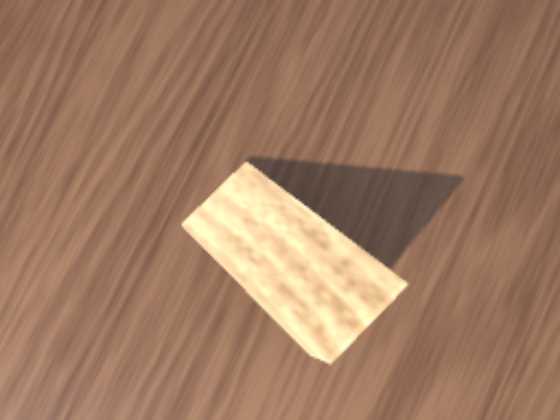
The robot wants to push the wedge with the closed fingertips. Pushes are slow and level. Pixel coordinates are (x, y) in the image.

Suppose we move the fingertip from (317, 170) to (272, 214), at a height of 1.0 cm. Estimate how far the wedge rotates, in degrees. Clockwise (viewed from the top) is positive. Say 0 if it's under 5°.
-21
